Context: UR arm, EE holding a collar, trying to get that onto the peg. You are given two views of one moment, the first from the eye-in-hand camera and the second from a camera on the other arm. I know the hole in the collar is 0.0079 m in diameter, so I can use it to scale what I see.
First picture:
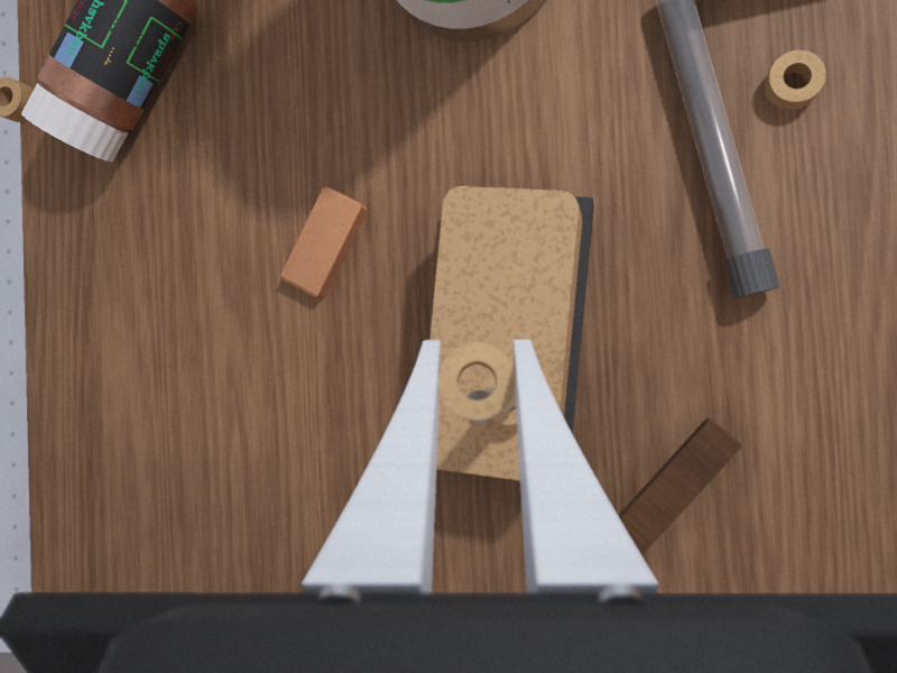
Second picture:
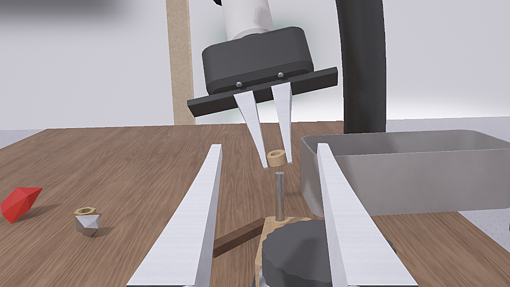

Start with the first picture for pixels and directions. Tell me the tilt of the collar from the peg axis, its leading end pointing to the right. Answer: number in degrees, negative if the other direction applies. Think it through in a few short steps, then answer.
Leading end at (477, 383)
10 mm back along its center line: (477, 379)
If it were straight, that would be at (467, 385)
The difference has a component of 9.9 px to the right
At about 4.98 px/mm, that's 9.9 / 4.98 = 2.0 mm
Its rear end leans asin(2.0 / 10) = 12° that way, so its leading end points to the left
So: -12
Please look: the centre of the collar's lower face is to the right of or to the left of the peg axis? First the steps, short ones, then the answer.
Leading end at (477, 383), peg at (479, 406)
Gap along the axis ≈ 10.0 mm
Pushed straight on, it lands at (486, 381)
Its miss has a component of 6.6 px to the right
Scale that way ≈ 4.39 px/mm
Offset = 6.6 / 4.39 = 1.5 mm
So: Right
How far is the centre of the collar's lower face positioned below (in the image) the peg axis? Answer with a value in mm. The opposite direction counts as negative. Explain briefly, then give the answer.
Leading end at (477, 383), peg at (479, 406)
Gap along the axis ≈ 10.0 mm
Pushed straight on, it lands at (486, 381)
Its miss has a component of 24.5 px toward the top of the picture
Scale that way ≈ 4.48 px/mm
Offset = 24.5 / 4.48 = 5.5 mm
So: -5.5
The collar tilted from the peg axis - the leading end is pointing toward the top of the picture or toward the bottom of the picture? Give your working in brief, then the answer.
Leading end at (477, 383)
10 mm back along its center line: (477, 379)
If it were straight, that would be at (467, 385)
The difference has a component of 5.3 px toward the top of the picture
At about 5.1 px/mm, that's 5.3 / 5.1 = 1.0 mm
Its rear end leans asin(1.0 / 10) = 6° that way, so its leading end points toward the bottom of the picture
So: Down
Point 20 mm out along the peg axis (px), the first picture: (459, 412)
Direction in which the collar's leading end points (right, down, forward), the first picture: [0.03, 0.13, 0.99]
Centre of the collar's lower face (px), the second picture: (277, 162)
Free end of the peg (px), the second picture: (279, 172)
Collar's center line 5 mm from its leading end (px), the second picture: (276, 156)
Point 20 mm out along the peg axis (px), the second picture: (279, 148)
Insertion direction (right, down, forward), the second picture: [0.02, 0.97, 0.23]
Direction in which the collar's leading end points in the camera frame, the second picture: [0.22, 0.92, 0.32]
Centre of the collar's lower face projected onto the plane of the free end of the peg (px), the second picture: (277, 175)
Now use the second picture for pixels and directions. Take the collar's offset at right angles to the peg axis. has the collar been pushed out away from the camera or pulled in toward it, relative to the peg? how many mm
pulled in toward the camera, 5.5 mm
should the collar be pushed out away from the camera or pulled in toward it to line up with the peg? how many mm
pushed out away from the camera, 5.5 mm
